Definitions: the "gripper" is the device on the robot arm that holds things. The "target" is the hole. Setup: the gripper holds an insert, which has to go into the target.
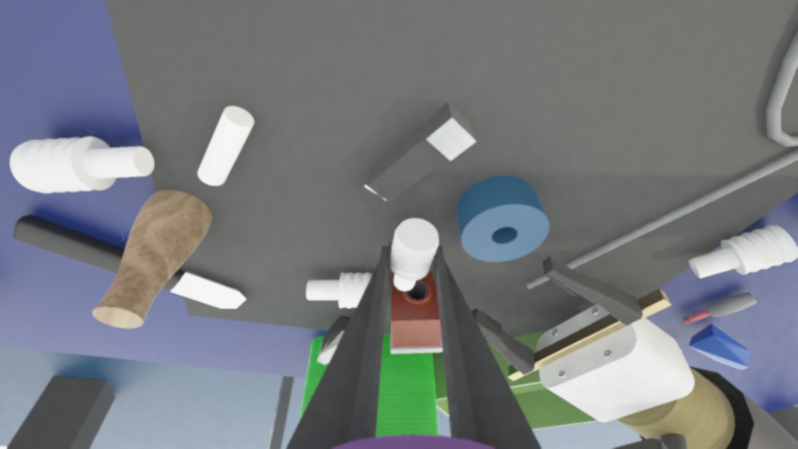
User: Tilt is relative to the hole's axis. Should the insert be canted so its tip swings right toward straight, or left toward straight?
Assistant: Right
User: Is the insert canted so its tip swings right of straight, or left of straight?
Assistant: Left
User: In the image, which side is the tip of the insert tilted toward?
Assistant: Left
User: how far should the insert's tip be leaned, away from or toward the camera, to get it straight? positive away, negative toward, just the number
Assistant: -3°
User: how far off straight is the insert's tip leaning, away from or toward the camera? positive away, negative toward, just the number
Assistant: +3°
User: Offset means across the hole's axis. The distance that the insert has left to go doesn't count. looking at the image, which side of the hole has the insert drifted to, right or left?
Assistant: left
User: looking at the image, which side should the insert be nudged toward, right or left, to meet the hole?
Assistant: right
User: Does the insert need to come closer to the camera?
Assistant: No.
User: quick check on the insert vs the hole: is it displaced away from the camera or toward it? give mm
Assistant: toward the camera, 1 mm
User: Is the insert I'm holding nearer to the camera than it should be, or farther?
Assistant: It's nearer than it should be.
